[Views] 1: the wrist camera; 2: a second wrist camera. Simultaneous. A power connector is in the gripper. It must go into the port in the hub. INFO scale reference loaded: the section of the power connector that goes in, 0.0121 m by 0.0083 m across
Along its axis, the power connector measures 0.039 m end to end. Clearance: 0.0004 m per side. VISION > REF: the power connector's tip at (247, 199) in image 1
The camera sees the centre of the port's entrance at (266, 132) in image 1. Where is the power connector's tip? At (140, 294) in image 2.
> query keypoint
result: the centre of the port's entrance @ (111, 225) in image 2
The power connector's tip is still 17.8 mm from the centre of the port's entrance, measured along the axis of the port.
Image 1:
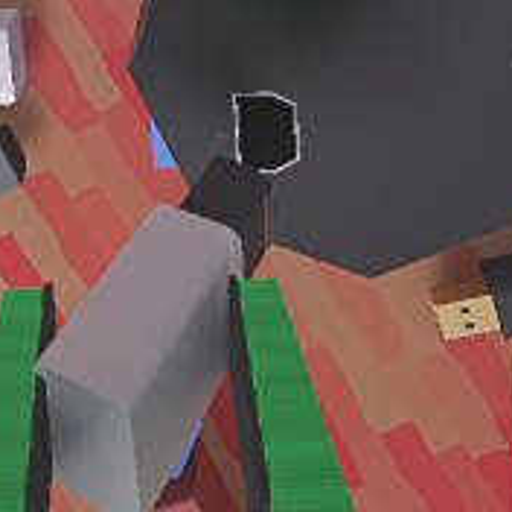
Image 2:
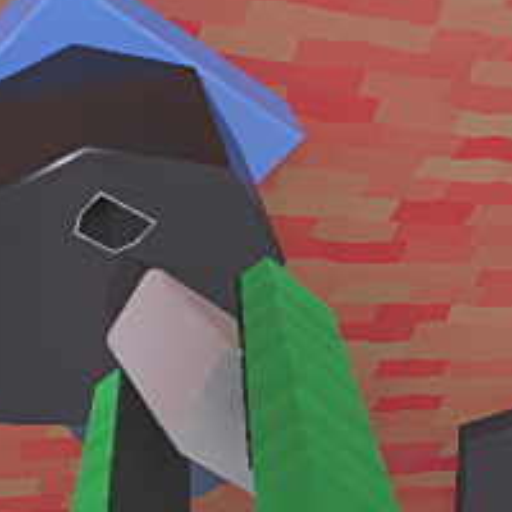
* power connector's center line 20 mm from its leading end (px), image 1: (177, 307)
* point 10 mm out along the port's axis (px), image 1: (270, 168)
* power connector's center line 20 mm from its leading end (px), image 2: (188, 350)
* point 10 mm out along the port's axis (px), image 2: (118, 269)
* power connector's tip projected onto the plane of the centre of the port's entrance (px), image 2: (125, 212)
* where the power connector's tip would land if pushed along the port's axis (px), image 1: (243, 132)
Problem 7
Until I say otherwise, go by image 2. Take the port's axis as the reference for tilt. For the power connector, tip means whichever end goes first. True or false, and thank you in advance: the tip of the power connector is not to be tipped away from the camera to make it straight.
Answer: True
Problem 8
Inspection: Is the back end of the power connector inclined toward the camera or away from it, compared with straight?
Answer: The back end is inclined 24° toward the camera.
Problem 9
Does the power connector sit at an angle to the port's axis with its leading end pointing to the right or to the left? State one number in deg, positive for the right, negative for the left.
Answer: -15
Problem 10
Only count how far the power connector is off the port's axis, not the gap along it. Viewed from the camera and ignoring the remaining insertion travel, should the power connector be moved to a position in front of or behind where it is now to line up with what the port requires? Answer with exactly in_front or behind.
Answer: behind
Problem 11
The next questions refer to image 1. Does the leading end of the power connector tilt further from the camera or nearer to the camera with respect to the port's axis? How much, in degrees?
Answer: 8° nearer
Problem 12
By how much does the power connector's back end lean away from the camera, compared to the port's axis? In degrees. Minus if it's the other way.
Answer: +8
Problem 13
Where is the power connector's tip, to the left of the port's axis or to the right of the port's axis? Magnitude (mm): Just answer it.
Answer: 3.6 mm left
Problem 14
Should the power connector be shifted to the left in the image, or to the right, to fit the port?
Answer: It should be shifted to the right.
